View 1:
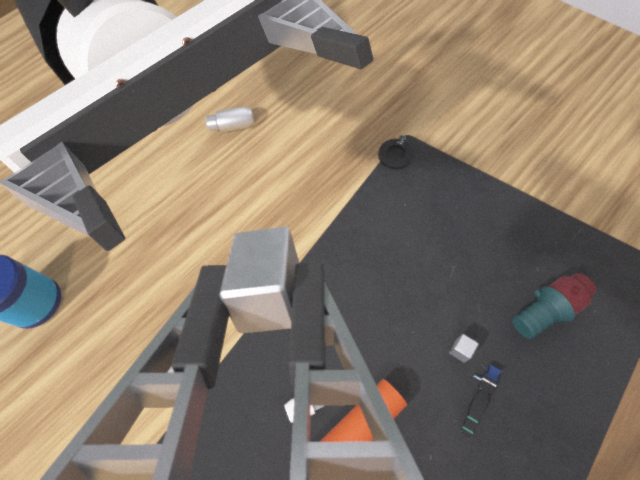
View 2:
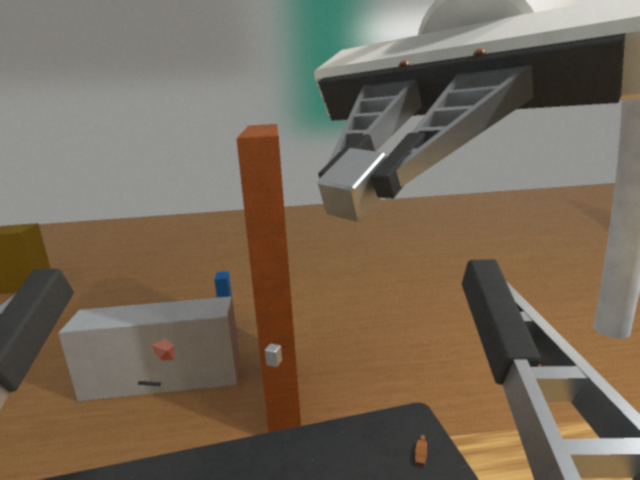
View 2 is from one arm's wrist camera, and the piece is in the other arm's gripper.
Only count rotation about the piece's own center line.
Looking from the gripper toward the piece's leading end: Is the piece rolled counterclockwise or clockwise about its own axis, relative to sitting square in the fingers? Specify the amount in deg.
Counterclockwise, 8 degrees
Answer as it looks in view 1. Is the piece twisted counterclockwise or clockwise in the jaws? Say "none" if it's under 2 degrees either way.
Counterclockwise
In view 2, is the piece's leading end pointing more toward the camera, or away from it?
Toward
